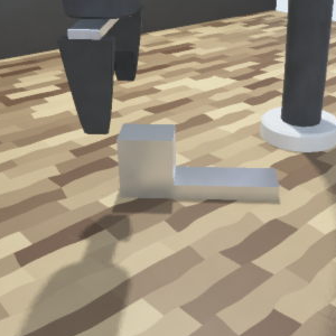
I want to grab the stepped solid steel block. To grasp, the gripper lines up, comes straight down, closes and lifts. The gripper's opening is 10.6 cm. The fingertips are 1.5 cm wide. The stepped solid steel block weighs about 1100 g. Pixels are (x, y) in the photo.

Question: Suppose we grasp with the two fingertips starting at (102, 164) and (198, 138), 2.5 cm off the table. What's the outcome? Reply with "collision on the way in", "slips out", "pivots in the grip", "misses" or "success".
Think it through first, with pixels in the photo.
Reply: Way in: clear.
The fingers overlap it by 3.2 cm from their tips.
They meet a corner or a slope.
That's too steep for friction to hold.
Answer: slips out
